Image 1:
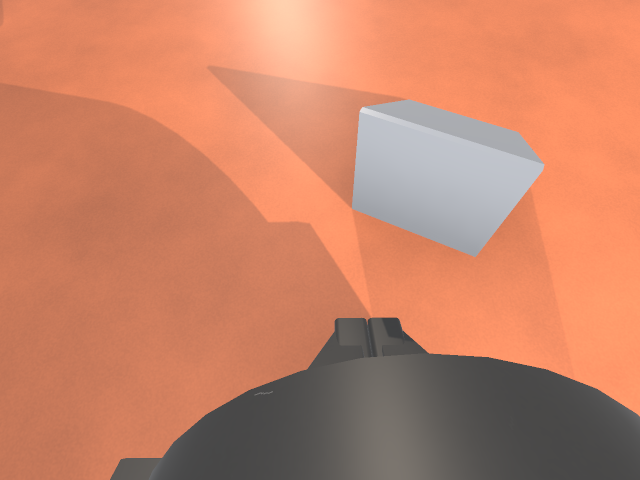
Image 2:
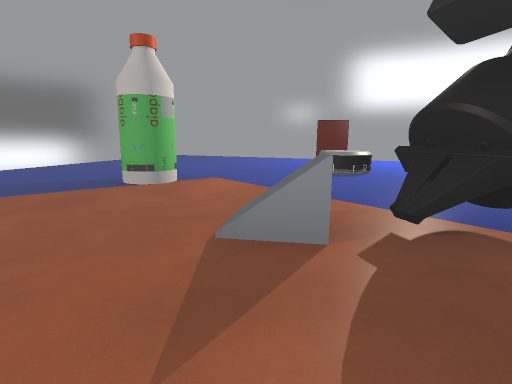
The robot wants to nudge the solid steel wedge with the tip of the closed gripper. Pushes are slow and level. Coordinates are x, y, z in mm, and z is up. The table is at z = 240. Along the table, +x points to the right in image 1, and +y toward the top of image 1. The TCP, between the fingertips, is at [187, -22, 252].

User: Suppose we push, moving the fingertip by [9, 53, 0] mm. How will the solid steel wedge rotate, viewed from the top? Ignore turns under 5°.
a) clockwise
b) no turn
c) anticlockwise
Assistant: a

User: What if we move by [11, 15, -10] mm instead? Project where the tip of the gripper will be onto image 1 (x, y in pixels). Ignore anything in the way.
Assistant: [394, 291]

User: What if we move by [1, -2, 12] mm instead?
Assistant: [374, 325]

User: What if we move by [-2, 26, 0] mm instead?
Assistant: [354, 248]
